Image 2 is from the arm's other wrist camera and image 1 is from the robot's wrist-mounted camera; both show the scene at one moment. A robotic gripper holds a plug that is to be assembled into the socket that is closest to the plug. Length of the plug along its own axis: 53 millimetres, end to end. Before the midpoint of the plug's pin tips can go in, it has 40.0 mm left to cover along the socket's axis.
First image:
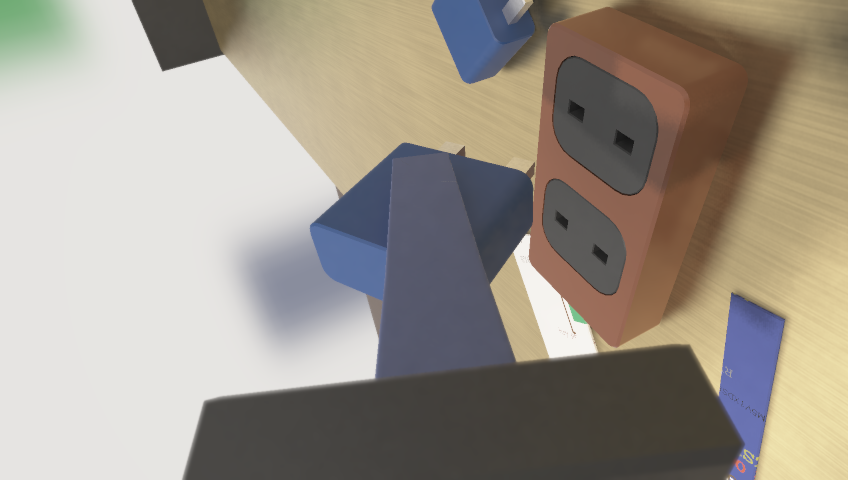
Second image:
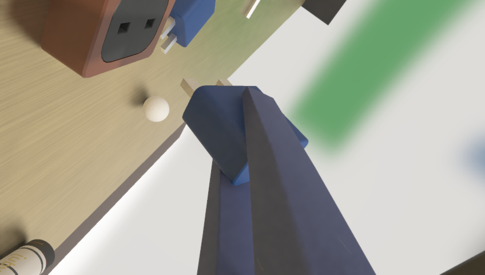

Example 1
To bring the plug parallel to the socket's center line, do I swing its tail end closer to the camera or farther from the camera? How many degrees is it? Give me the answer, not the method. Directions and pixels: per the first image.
23° farther

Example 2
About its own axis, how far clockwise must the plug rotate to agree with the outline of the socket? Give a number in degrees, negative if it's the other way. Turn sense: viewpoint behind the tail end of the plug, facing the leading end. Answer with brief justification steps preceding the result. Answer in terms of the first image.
Across its leading end, its midline runs from [447, 146] to [535, 166]
Matched to the socket, that would run from [447, 143] to [535, 169]
So it's rolled about 3° counterclockwise
Final answer: 3

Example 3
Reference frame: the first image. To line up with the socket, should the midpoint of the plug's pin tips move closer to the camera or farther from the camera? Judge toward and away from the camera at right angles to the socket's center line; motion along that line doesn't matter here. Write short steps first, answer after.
The first image: leading end at [489, 156], socket at [598, 126]
The second image: leading end at [204, 81], socket at [137, 25]
Let g be the gap along the axis, d the offset away from the first image's camera, and s the offset downward in the first image
s ≈ -3.5 mm
In the first image it looks 30.3 mm out along the axis: 0.79 g + 0.61 d + 0.01 s = 30.3
In the second image it looks 3.5 mm across the axis (down is positive): -0.9 d - 0.45 s = 3.5
Solving: g = 40.1 mm, d = -2.1 mm
Final answer: farther

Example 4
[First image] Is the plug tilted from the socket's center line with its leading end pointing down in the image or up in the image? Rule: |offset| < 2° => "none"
up

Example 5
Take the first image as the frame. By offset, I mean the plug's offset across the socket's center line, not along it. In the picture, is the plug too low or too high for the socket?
It's too high in the picture.

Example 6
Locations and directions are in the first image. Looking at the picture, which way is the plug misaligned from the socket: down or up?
Up
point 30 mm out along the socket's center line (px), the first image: [519, 157]
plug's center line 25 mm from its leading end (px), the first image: [444, 205]
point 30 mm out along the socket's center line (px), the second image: [190, 62]
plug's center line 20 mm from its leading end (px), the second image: [228, 108]
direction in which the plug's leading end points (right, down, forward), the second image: [-0.59, -0.70, 0.40]
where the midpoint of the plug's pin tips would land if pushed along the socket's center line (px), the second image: [135, 33]
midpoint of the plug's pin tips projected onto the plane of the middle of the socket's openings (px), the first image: [599, 114]

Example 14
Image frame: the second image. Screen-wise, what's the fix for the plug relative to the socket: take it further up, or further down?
Take it further up on the screen.

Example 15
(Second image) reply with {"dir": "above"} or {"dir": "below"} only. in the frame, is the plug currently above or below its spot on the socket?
{"dir": "below"}

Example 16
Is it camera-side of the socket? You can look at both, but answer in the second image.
No.

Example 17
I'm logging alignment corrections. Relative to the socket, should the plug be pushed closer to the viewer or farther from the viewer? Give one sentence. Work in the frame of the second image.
It should be pushed closer to the viewer.
